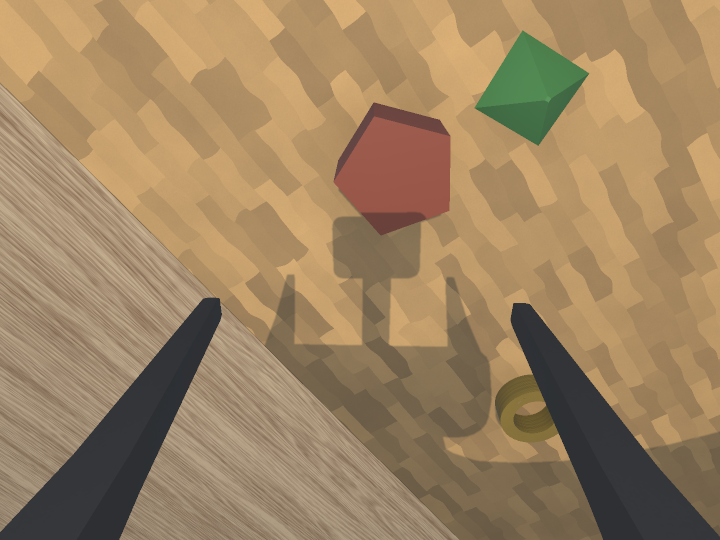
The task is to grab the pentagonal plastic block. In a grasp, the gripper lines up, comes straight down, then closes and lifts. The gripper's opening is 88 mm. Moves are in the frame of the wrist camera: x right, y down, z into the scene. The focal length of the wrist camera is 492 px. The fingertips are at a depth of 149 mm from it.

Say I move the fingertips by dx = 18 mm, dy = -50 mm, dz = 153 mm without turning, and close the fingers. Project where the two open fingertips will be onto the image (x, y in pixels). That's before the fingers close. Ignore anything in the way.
[319, 205] and [463, 207]

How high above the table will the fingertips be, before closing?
12 mm

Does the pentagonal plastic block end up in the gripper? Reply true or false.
false
